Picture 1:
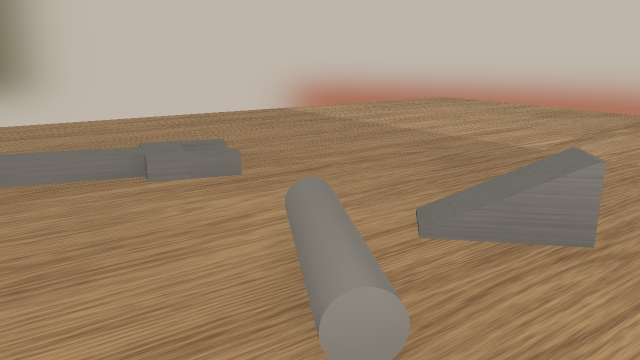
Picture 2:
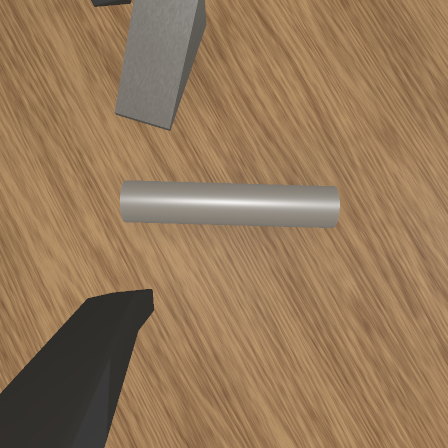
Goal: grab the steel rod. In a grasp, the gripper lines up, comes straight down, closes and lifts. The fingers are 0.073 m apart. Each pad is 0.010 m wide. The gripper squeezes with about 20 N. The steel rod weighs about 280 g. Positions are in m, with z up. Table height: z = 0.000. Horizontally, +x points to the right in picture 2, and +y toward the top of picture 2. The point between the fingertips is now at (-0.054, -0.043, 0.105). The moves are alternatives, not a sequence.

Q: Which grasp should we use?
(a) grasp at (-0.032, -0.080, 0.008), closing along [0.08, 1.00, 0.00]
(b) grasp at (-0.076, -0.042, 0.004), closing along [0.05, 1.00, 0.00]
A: (b)

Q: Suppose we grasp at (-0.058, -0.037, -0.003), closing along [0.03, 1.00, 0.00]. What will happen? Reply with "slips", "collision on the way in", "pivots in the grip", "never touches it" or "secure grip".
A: collision on the way in

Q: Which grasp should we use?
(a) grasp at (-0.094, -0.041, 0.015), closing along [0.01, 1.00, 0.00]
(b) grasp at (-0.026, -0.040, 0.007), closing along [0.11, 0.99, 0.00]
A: (b)
